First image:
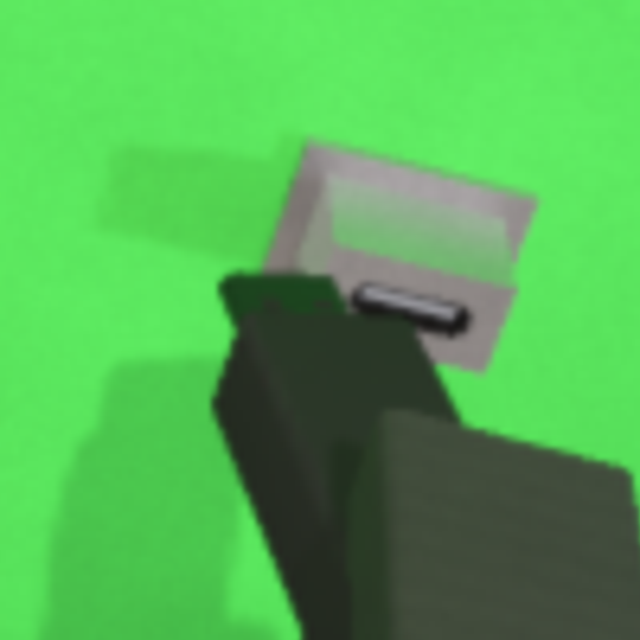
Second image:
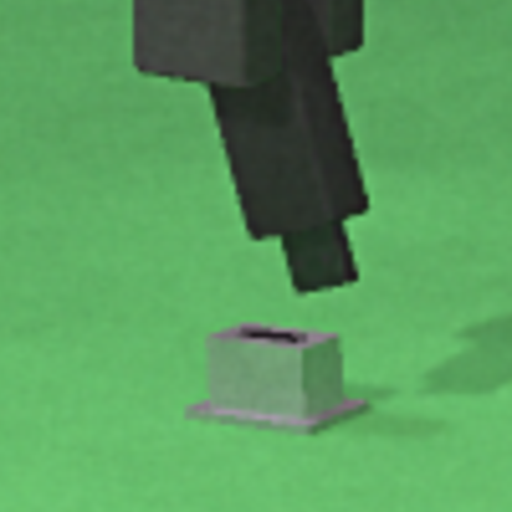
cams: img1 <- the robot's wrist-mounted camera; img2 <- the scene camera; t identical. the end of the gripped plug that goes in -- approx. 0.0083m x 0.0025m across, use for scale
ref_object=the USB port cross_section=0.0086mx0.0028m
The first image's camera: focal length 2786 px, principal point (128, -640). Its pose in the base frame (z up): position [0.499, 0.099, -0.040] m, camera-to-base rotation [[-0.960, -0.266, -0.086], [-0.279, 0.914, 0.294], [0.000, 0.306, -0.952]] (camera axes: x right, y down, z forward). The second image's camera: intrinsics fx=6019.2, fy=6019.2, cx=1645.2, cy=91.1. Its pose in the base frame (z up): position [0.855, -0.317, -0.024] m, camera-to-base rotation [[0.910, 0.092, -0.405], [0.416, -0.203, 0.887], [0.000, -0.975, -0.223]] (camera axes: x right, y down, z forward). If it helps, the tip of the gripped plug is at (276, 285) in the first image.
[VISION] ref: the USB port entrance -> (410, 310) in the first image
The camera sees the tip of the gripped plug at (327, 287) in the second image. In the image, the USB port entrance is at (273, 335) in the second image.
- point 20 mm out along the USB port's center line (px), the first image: (442, 517)
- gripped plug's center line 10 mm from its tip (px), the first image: (325, 394)
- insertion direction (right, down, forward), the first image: [0.00, -0.31, 0.95]
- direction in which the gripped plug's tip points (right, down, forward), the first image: [-0.25, -0.37, 0.90]
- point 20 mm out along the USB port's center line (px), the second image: (263, 161)
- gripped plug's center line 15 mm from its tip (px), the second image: (291, 155)
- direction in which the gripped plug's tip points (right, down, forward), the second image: [0.24, 0.97, 0.11]
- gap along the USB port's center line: 7.9 mm
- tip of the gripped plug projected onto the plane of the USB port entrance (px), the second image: (331, 357)
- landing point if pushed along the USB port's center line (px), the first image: (270, 212)
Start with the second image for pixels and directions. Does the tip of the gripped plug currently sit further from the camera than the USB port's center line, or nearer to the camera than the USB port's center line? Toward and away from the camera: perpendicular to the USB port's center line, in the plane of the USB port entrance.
nearer
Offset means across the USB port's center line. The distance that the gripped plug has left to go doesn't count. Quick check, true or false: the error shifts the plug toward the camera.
True
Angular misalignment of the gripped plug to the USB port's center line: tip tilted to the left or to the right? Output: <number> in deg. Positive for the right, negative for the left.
12
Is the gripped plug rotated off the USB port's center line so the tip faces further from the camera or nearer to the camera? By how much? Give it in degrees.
10° nearer
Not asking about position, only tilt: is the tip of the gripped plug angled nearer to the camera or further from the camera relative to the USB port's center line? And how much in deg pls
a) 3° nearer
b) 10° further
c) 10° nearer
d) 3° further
c
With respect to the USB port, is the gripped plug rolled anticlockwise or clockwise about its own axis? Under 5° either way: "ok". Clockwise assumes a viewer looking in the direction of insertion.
ok
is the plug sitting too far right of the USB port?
yes
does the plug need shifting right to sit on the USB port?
no
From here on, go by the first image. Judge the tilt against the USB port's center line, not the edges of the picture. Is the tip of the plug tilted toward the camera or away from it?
toward
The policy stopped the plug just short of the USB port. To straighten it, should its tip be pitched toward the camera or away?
Its tip should be pitched away from the camera.
